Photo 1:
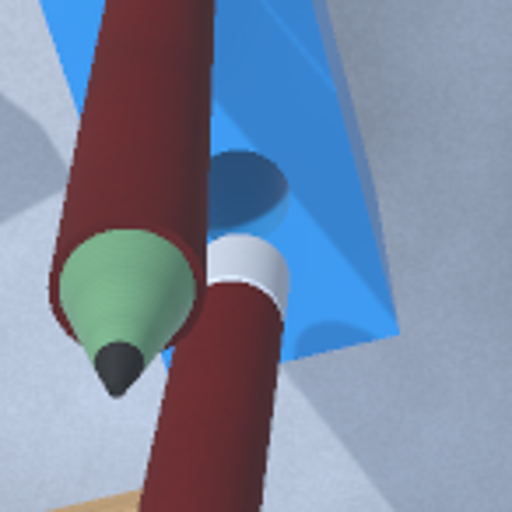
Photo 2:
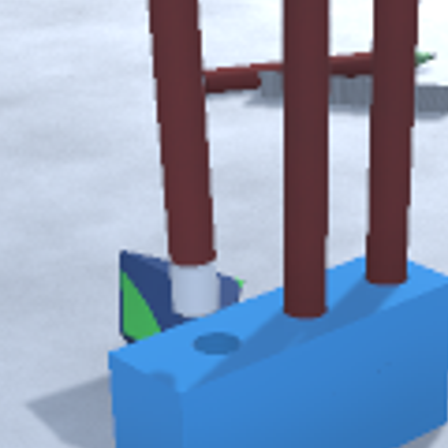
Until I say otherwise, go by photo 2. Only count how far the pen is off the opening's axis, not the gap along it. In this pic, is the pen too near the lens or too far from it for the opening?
Too near
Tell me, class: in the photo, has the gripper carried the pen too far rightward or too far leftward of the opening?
It has carried it too far leftward.
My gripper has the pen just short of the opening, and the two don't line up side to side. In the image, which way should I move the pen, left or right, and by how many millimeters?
Right, 4 mm
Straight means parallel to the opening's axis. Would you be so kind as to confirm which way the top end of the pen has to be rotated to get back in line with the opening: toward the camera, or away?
Toward
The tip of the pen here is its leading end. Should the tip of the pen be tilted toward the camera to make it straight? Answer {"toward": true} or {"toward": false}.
{"toward": false}
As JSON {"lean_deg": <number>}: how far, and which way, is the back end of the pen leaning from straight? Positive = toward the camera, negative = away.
{"lean_deg": -4}
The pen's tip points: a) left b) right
b
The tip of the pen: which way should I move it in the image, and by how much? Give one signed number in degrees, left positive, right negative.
2°
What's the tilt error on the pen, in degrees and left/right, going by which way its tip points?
2° right
